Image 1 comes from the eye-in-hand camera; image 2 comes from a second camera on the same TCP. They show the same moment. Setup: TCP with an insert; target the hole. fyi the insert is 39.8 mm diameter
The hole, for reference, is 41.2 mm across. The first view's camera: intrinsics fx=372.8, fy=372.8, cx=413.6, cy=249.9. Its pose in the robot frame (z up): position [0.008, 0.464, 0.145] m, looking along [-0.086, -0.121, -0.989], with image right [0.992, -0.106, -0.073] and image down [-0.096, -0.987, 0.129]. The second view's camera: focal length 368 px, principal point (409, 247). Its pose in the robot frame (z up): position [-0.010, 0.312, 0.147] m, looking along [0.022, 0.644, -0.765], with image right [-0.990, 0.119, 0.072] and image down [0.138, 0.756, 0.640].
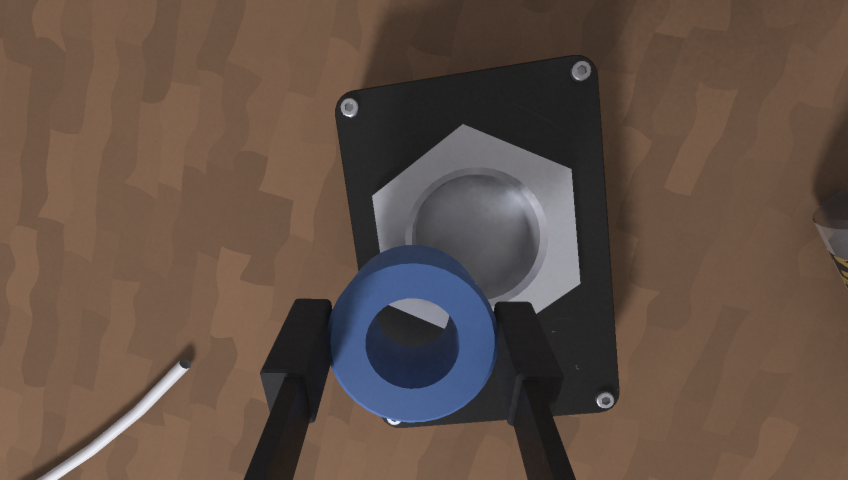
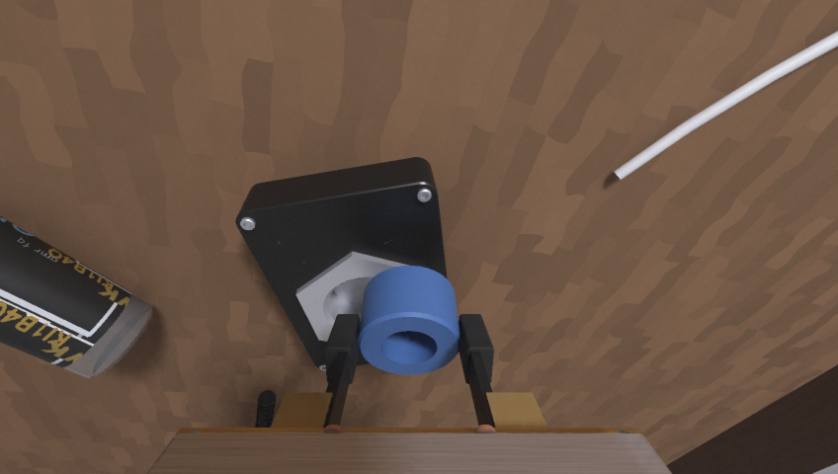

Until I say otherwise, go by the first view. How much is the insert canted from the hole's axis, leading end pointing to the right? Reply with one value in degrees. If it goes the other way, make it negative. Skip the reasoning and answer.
-4
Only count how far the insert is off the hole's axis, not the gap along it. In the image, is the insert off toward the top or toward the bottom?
Bottom
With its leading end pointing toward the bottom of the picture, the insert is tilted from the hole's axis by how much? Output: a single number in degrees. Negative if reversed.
0
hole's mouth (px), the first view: (475, 239)
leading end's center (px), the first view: (412, 311)
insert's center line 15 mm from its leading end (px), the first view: (412, 329)
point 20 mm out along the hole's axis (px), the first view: (482, 247)
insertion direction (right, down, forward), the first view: [0.07, -0.13, 0.99]
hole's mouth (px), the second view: (369, 309)
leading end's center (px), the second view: (409, 299)
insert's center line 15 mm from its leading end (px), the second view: (409, 326)
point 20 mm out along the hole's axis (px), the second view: (369, 343)
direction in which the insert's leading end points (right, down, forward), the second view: [0.00, -0.64, 0.77]
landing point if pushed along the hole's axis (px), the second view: (407, 278)
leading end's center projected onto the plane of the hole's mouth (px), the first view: (415, 300)
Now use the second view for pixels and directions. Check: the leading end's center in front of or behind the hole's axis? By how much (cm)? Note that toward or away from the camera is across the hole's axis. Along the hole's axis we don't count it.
2.07 cm in front
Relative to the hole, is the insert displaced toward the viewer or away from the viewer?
Toward the viewer
